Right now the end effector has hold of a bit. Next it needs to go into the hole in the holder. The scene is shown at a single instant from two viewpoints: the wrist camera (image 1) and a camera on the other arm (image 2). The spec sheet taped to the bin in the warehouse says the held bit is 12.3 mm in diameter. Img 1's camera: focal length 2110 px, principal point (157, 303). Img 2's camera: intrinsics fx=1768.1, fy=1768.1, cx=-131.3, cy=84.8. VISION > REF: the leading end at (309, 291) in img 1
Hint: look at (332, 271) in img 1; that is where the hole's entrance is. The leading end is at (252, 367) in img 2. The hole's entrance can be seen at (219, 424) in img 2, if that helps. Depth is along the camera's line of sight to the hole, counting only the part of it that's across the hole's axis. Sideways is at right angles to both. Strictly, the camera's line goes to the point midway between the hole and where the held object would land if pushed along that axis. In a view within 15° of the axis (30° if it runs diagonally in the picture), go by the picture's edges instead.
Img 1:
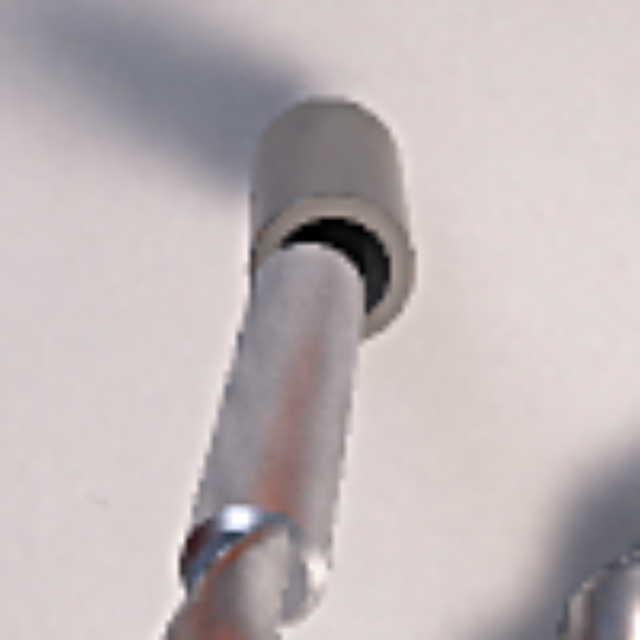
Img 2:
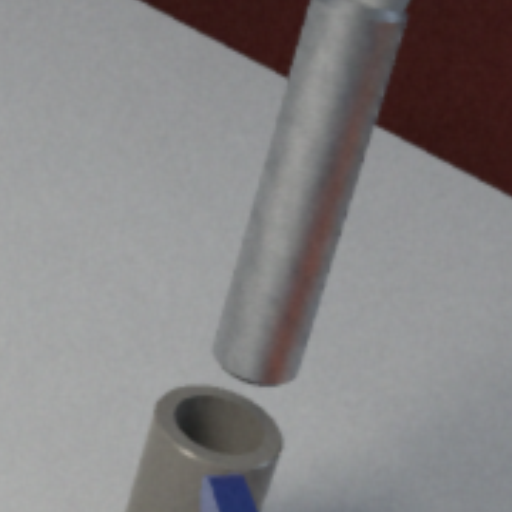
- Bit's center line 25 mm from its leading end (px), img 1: (287, 401)
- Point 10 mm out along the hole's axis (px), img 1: (333, 307)
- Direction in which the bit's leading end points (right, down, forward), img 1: [0.15, -0.42, 0.89]
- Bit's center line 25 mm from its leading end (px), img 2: (298, 211)
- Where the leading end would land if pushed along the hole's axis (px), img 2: (235, 420)
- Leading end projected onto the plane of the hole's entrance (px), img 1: (308, 258)
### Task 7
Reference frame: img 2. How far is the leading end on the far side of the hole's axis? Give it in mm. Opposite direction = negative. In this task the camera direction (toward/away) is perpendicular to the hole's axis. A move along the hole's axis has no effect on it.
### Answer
+2.3
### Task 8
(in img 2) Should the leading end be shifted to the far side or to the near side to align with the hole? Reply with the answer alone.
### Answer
Near side
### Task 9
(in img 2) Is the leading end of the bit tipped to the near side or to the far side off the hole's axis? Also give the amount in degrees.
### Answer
6° to the near side
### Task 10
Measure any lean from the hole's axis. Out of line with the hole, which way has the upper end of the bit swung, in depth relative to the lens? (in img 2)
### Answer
Away from the lens
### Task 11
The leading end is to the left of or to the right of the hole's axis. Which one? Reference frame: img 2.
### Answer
Right
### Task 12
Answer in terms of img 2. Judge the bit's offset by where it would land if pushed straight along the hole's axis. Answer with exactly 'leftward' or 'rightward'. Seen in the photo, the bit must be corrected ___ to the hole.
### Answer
leftward
